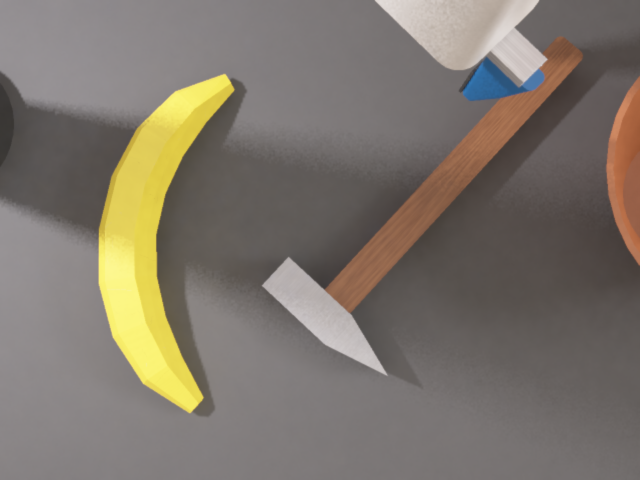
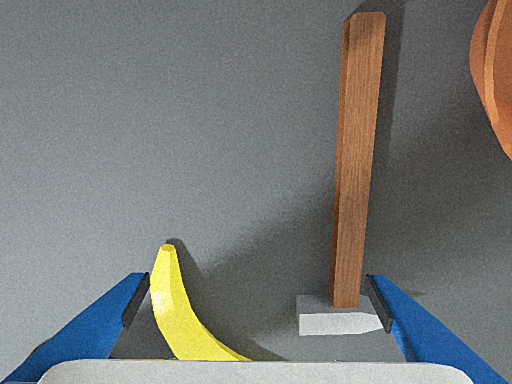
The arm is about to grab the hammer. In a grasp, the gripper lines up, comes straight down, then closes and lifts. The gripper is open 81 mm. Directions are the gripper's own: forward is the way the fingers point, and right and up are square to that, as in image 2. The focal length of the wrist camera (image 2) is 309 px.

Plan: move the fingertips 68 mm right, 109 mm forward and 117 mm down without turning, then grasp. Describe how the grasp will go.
It slips out as the fingers close.

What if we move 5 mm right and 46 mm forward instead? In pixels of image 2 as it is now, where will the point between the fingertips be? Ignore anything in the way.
(267, 222)

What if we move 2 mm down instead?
(258, 283)

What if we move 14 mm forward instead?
(257, 258)

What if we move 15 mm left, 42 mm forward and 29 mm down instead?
(229, 274)
